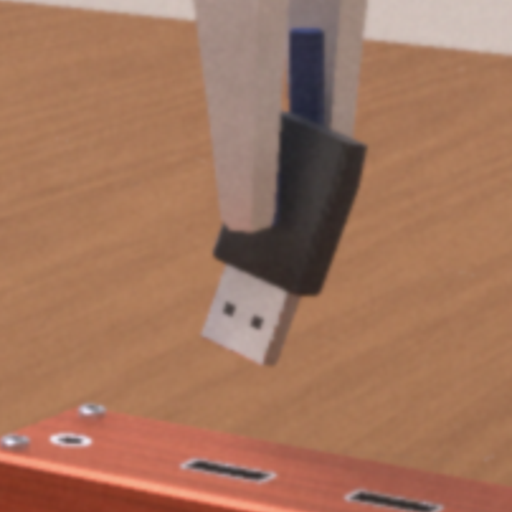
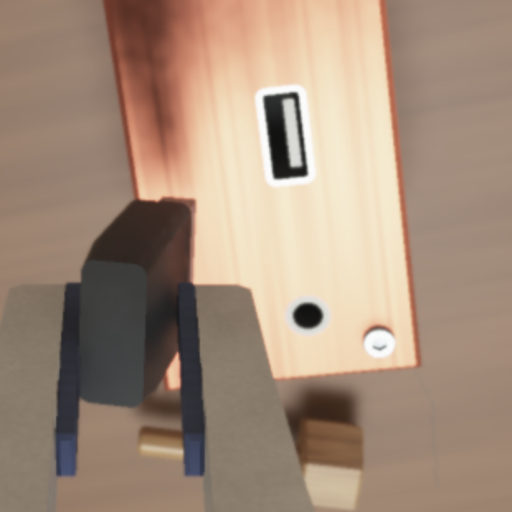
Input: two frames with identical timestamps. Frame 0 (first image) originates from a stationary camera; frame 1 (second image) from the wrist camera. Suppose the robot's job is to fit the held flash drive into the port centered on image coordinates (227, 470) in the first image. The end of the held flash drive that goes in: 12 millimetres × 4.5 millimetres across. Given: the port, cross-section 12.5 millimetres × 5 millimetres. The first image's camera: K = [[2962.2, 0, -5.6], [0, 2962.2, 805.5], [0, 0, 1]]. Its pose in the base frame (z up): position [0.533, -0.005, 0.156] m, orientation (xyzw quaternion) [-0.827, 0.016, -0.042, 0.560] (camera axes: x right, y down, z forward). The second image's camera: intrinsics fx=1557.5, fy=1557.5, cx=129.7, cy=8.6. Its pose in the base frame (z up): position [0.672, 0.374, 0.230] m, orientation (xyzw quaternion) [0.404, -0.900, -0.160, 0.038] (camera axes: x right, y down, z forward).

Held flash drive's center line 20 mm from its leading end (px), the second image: (143, 290)
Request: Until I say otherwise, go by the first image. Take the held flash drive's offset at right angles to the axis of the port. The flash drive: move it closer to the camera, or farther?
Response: Closer
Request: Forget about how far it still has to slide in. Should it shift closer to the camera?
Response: Yes
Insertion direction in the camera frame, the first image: [-0.05, 0.93, 0.37]
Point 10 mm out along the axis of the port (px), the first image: (233, 405)
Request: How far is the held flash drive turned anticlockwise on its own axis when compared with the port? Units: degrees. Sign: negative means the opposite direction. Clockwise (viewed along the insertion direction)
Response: -8
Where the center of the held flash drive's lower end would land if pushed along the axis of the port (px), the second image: (181, 193)
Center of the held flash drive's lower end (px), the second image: (177, 243)
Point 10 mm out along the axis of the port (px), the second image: (288, 167)
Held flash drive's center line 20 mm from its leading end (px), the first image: (282, 226)
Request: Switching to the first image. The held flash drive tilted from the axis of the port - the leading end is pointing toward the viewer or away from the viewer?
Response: Toward
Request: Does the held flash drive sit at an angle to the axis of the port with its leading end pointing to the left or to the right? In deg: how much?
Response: Left, 15°
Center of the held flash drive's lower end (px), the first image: (238, 351)
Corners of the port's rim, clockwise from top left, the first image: (183, 467), (197, 460), (272, 474), (258, 481)
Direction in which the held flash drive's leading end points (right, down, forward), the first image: [-0.31, 0.89, 0.35]
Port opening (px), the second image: (285, 136)
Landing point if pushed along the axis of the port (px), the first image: (230, 443)
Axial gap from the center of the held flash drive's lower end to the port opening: 14.5 mm
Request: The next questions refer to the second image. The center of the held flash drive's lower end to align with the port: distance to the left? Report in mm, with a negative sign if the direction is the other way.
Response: -13.9
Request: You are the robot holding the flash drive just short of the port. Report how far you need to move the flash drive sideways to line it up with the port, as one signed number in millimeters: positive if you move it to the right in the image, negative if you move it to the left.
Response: +13.9 mm
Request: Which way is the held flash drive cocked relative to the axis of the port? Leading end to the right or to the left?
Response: Right
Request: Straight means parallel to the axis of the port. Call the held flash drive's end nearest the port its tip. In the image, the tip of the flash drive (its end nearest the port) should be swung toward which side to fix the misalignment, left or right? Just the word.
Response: left
